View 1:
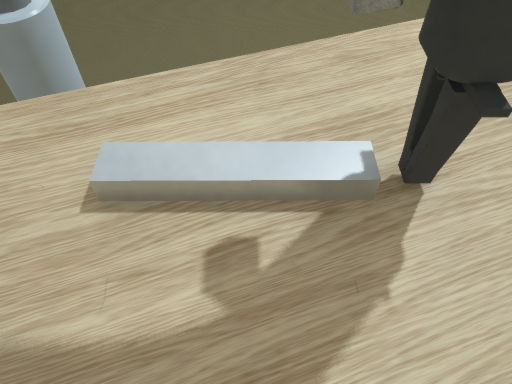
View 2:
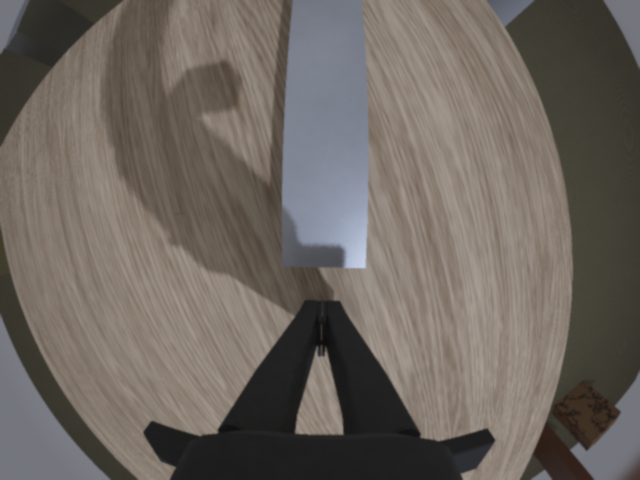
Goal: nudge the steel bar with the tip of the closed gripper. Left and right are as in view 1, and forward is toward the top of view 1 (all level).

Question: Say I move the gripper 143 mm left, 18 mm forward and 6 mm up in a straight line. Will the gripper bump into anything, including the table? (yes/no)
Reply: yes
